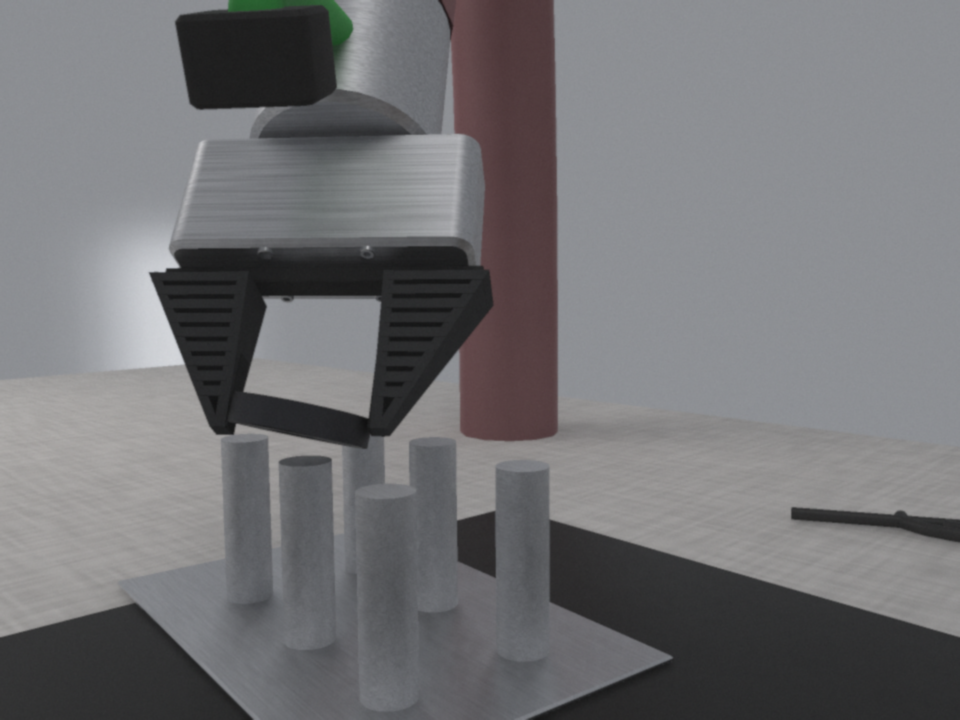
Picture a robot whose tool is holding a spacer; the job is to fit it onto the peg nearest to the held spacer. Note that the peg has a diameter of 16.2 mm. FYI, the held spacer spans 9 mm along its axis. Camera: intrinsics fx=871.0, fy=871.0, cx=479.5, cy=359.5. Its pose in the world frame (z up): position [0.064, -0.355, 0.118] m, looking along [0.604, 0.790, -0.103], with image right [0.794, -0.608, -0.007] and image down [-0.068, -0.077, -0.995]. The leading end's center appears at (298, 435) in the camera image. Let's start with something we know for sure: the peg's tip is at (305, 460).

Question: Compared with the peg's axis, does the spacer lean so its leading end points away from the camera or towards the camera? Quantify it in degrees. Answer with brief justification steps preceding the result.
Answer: If it were straight, the spacer would be seen about 79° from end-on
It's seen about 91° from end-on
Its upper end leans 91 - 79 = 12° away from the camera, so its leading end points towards the camera
Answer: towards, 12°
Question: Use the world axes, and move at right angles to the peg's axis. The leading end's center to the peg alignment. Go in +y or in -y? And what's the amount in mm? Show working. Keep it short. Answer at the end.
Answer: Move right ≈ 1.9 mm, along [0.90, -0.43, 0.00]
Move away from the camera ≈ -0.7 mm, along [0.43, 0.90, 0.00]
y: 1.9 × -0.43 + -0.7 × 0.9 = -1.4 mm
Answer: -y, 1.4 mm
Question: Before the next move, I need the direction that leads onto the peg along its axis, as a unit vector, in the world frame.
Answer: [0.00, 0.00, -1.00]
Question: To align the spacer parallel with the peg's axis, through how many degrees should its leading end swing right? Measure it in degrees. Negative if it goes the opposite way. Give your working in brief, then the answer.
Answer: Leading end at (298, 435)
10 mm back along its center line: (305, 403)
If it were straight, that would be at (297, 403)
The difference has a component of 8.1 px right
At about 3.32 px/mm, that's 8.1 / 3.32 = 2.4 mm
Its upper end leans asin(2.4 / 10) = 14° that way, so its leading end points left
Answer: +14
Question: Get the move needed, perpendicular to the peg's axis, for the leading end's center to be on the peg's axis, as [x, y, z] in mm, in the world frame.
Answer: [1.4, -1.4, 0.0]
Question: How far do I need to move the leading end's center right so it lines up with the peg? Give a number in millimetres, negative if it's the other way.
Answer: +1.9
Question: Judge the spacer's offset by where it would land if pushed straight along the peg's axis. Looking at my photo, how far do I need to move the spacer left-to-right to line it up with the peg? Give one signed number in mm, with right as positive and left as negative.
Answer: +1.9 mm
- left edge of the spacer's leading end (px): (227, 421)
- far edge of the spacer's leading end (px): (295, 436)
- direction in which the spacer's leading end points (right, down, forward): [-0.19, 0.97, -0.15]
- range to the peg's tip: 27.6 cm
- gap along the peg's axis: 7.9 mm
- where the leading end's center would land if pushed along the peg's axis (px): (299, 460)
